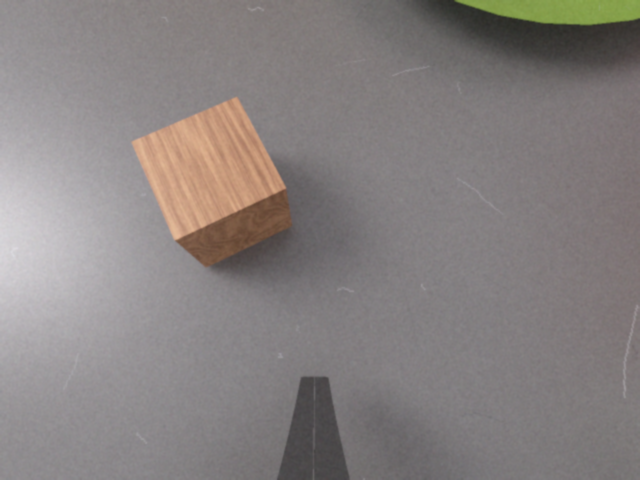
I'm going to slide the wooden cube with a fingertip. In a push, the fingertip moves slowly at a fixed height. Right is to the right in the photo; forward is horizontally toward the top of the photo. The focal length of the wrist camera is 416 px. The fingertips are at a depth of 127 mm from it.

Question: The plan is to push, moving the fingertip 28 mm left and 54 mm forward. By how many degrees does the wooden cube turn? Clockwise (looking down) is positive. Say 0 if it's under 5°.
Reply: 0

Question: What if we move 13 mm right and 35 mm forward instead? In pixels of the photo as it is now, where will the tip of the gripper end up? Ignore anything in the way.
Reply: [355, 269]

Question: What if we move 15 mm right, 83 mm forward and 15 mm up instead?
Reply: [361, 116]
